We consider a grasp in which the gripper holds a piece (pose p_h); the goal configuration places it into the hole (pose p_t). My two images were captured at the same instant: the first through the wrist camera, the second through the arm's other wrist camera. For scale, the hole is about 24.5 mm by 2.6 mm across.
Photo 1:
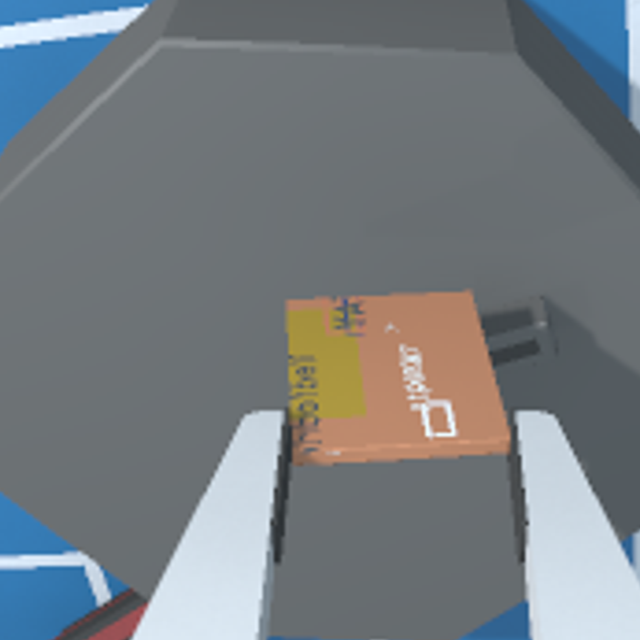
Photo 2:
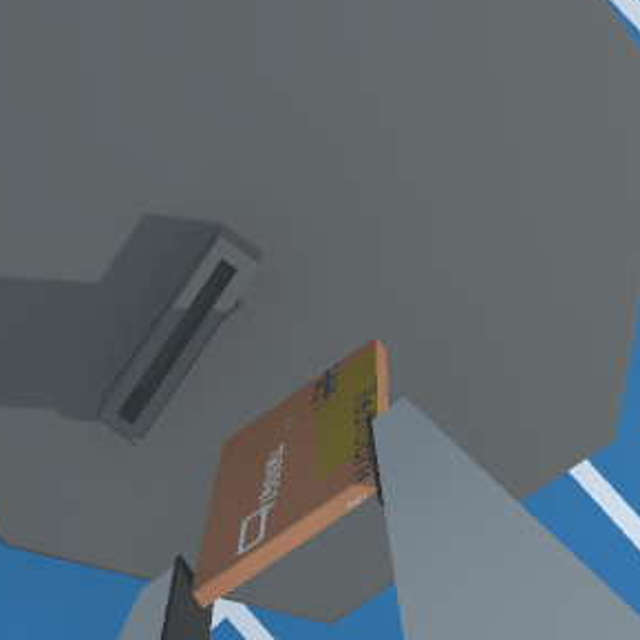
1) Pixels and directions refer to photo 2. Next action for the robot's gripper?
Swing the piece's back end 2° right and 5° closer to the camera, pivoting on its leading end. Turn it 19° counterclockwise, as seen from its back end. Shift the piece 17.0 mm left and 3.1 mm closer to the camera. Then slide it straight in.
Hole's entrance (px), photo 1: (454, 369)
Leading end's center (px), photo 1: (379, 301)
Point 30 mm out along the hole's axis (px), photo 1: (462, 517)
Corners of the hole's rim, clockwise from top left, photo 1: (368, 386), (536, 338), (541, 352), (374, 399)
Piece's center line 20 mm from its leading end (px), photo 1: (392, 390)
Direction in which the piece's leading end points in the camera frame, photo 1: [-0.09, -0.50, 0.86]
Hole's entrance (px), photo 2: (177, 341)
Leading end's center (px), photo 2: (304, 395)
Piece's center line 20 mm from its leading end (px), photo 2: (296, 477)
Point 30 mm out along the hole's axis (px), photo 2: (152, 434)
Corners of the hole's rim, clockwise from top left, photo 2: (221, 258), (238, 269), (132, 425), (116, 414)
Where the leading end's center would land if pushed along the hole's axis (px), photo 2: (303, 384)
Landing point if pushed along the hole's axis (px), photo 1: (379, 285)
